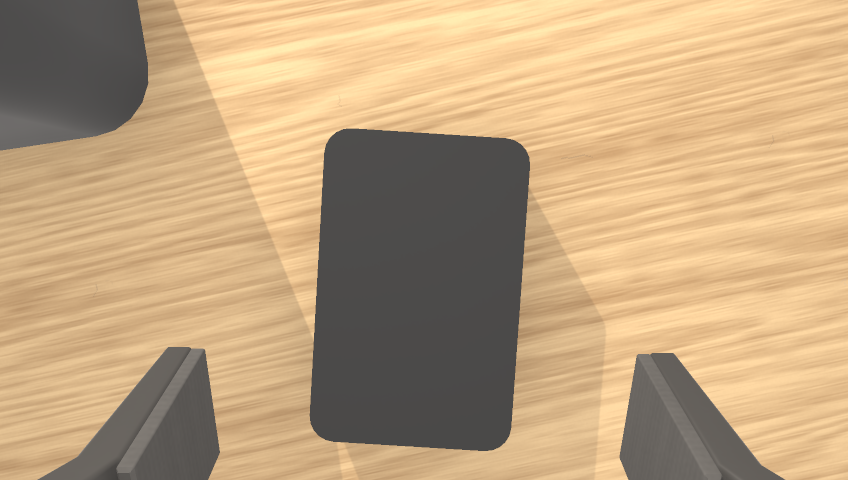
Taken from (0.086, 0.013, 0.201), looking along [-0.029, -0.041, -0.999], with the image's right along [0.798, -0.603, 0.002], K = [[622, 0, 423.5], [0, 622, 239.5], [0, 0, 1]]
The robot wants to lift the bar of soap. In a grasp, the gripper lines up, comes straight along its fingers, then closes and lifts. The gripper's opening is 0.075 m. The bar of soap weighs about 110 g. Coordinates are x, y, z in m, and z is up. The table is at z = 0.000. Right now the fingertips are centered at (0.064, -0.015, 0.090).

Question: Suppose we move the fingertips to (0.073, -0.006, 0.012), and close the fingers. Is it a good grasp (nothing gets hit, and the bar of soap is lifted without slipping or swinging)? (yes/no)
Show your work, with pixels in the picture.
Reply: Open fingertips: (302, 280) and (548, 283)
Their height above the table: 0.012 m
Way in: clear.
The fingers overlap it by 0.019 m from their tips.
Width at the pads: 0.057 m
Once gripped, the pads press on it head-on.
Weight: about 110 g
Center of mass: (419, 286)
The pads can hold that.
Answer: yes
